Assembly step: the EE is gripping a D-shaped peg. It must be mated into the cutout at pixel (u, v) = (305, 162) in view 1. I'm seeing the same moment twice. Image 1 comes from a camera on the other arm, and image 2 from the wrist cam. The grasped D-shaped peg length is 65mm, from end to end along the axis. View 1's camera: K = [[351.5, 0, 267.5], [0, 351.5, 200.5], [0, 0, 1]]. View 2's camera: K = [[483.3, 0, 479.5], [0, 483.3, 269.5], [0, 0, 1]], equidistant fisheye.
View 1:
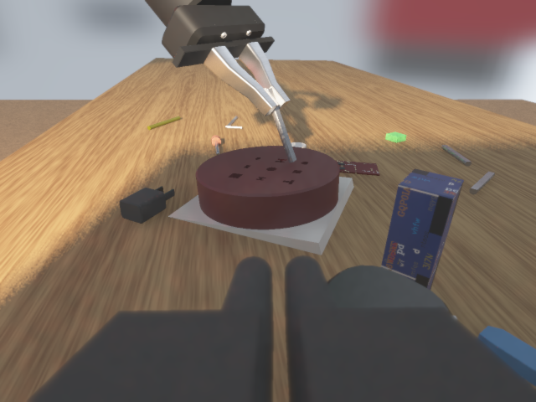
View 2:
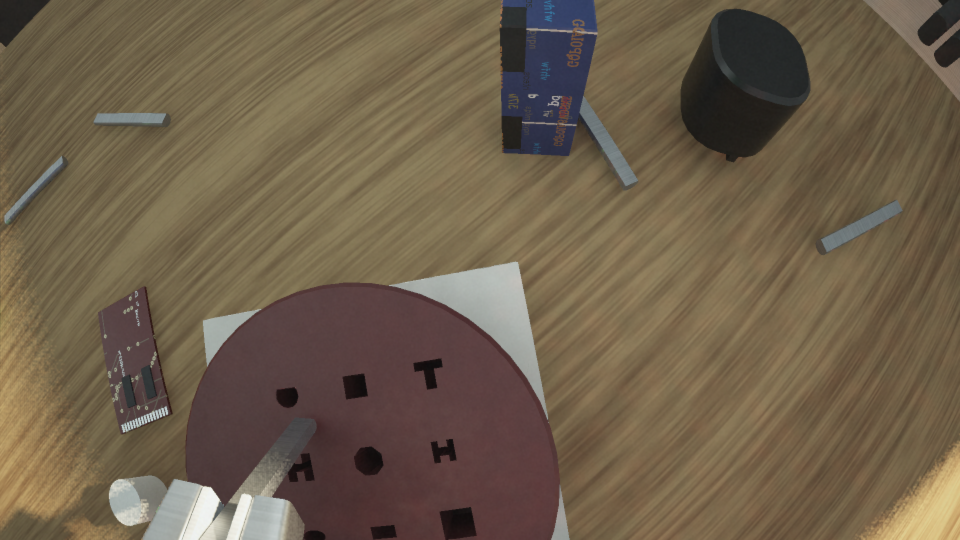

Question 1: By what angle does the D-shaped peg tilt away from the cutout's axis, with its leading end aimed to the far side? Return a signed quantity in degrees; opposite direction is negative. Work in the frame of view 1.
-8

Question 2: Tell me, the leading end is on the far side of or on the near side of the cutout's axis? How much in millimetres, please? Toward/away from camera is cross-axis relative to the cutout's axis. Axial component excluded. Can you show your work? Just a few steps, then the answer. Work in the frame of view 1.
View 1: leading end at (293, 161), cutout at (305, 162)
View 2: leading end at (305, 424), cutout at (286, 395)
Let g be the gap along the axis, d the offset away from view 1's camera, and s the offset to the right in view 1
s ≈ -10.9 mm
In view 1 it looks 1.6 mm out along the axis: 0.94 g + 0.33 d + 0.01 s = 1.6
In view 2 it looks -4.4 mm out along the axis: 0.42 g + 0.86 d + 0.29 s = -4.4
Solving: g = 2.8 mm, d = -2.8 mm
So: Near side, 2.8 mm

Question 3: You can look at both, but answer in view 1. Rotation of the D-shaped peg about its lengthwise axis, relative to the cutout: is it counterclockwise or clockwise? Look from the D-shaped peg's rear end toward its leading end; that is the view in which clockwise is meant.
Clockwise

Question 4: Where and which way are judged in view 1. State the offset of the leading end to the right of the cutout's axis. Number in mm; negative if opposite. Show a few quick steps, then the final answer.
Leading end at (293, 161), cutout at (305, 162)
Gap along the axis ≈ 2.8 mm
Pushed straight in, it lands at (293, 164)
Its miss has a component of 12.2 px left
Scale that way ≈ 1.12 px/mm
Offset = 12.2 / 1.12 = 10.9 mm
So: -10.9

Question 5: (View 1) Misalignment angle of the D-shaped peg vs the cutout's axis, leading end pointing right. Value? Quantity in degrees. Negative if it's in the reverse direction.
19

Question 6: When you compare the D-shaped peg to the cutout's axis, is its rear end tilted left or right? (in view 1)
Left
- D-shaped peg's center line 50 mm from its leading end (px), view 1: (274, 106)
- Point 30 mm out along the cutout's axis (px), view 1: (305, 129)
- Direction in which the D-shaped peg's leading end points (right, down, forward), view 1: [0.35, 0.90, 0.25]
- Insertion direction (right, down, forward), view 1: [0.04, 0.90, 0.43]
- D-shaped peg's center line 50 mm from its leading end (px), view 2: (235, 520)
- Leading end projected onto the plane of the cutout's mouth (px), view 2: (308, 423)

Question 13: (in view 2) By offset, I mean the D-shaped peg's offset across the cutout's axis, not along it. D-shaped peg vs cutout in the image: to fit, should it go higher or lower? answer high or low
high

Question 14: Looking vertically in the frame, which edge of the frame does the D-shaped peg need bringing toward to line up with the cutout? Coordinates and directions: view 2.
The top edge
